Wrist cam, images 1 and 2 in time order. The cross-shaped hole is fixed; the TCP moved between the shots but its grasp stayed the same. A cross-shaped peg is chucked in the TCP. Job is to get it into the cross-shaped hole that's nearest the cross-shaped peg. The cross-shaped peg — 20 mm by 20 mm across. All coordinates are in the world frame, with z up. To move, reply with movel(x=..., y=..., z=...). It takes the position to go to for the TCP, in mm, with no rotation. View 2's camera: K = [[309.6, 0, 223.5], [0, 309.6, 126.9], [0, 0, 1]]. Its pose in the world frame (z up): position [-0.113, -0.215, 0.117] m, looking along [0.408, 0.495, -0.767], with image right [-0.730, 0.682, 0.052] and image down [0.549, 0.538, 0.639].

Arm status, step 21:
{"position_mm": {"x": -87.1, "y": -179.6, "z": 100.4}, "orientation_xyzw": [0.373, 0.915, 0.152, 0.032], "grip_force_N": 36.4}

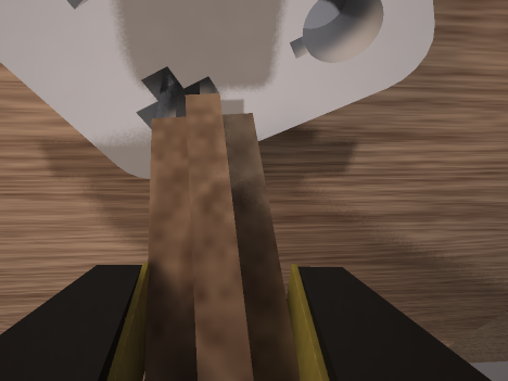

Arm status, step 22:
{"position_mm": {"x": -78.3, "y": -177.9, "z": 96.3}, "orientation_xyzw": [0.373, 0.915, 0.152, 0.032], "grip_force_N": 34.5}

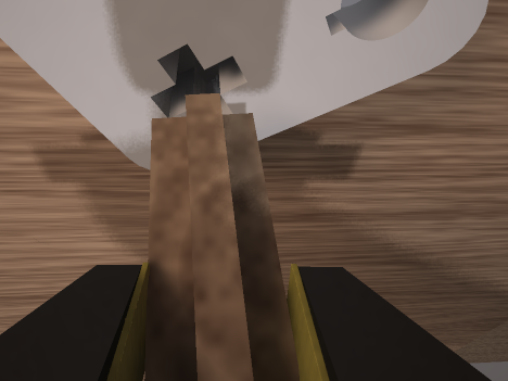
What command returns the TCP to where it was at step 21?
movel(x=-87.1, y=-179.6, z=100.4)
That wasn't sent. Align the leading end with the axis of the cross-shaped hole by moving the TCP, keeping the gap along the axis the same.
movel(x=-78.9, y=-179.9, z=96.3)
